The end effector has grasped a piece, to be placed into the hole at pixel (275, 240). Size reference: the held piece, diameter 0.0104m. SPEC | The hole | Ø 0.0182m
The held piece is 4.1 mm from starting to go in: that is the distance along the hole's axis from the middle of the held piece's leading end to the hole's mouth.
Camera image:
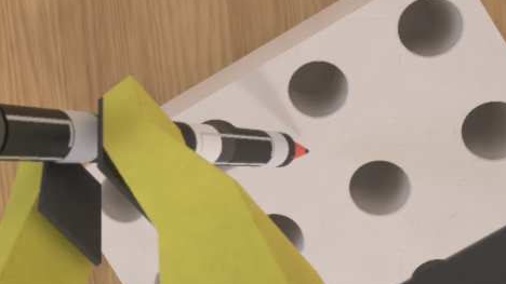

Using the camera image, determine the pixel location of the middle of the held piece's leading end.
(307, 151)

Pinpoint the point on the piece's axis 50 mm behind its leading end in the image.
(225, 146)

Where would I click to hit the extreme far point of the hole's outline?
(278, 266)

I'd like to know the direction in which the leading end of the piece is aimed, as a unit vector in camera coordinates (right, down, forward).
[0.67, 0.08, 0.74]

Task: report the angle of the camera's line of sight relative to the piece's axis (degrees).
25°

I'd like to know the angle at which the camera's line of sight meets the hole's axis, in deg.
21°

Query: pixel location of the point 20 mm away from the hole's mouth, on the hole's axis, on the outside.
(276, 264)

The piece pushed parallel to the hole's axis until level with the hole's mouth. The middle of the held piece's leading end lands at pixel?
(306, 148)

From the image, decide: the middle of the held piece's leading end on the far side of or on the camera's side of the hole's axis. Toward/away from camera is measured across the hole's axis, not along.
Camera's side

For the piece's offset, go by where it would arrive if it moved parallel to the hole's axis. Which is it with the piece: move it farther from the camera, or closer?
Move it farther from the camera, 30.4 mm.

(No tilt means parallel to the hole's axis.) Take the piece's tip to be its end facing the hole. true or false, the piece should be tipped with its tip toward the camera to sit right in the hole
true

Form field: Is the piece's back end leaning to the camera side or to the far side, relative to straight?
The back end leans 19° to the camera side.

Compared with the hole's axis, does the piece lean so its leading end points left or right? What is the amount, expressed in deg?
Right, 26°

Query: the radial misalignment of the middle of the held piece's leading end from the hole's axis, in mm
33.2 mm
